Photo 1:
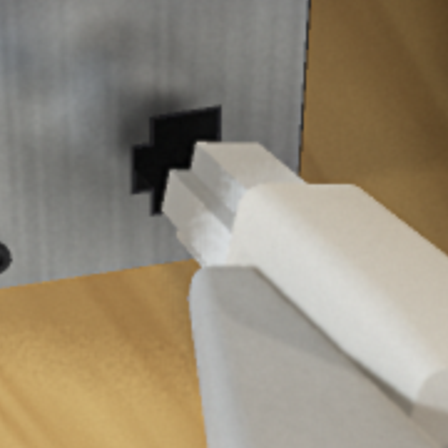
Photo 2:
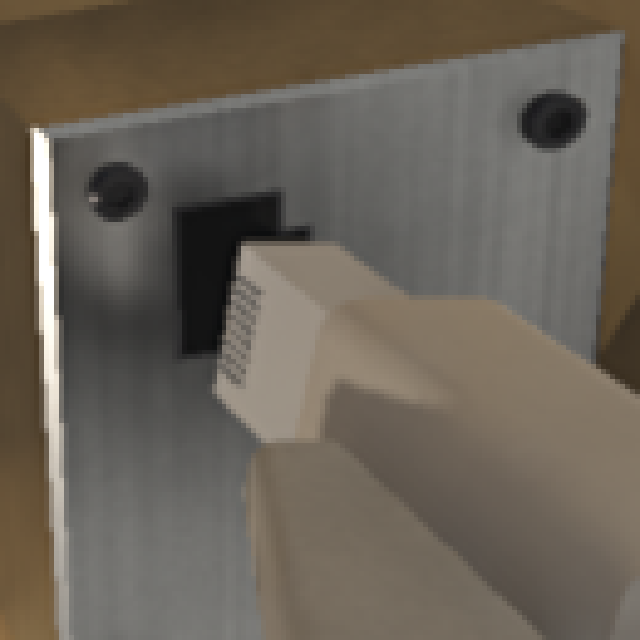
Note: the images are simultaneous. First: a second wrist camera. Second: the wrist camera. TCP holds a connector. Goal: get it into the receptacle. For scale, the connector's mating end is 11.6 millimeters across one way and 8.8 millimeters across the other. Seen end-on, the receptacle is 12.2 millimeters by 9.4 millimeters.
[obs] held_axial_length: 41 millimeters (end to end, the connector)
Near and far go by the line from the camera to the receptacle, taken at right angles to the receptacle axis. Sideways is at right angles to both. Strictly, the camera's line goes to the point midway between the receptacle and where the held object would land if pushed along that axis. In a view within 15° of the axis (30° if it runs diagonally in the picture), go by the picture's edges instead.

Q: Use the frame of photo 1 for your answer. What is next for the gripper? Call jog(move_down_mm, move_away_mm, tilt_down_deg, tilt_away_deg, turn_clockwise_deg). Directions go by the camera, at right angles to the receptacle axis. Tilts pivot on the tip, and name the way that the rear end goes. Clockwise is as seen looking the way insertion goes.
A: jog(0.1, 0.0, -1, 1, -10)
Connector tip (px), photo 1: (215, 189)
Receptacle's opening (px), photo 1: (185, 161)
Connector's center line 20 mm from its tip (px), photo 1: (310, 285)
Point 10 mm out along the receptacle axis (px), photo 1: (225, 200)
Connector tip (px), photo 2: (272, 317)
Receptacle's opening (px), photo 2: (228, 277)
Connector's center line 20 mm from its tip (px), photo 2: (432, 454)
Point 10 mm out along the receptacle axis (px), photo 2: (290, 332)
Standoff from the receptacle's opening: 7.4 mm
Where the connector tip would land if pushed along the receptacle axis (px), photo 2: (227, 277)
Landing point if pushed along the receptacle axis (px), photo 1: (185, 161)

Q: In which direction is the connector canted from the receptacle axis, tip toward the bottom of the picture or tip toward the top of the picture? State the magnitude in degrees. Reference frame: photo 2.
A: Down, 1°
